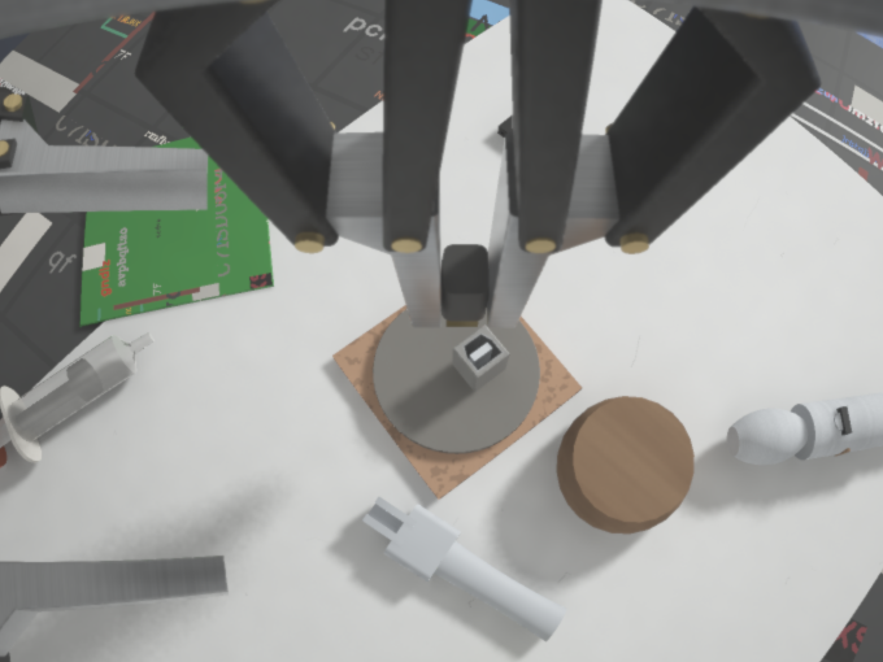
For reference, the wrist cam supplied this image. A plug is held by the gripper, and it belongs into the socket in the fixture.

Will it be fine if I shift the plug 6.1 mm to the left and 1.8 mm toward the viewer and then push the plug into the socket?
No. That move goes the wrong way. Tilt the plug's rear end 4 deg away from the viewer, pivoting on its tip. Turn it 37 deg anticlockwise, as seen from its rear end. Shift the plug 6.1 mm to the right and 1.8 mm toward the viewer. Then push it straight in.

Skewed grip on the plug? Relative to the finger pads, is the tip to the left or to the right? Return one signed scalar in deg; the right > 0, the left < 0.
0

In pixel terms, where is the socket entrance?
(481,350)

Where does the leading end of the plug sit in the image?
(461,313)

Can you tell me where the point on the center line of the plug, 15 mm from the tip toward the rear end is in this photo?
(463,292)

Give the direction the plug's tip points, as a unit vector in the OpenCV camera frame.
[0.00, 0.33, 0.94]

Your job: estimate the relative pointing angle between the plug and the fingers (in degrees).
1

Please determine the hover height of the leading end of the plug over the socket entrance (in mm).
22.1

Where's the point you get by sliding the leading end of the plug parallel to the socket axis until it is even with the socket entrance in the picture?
(460,342)
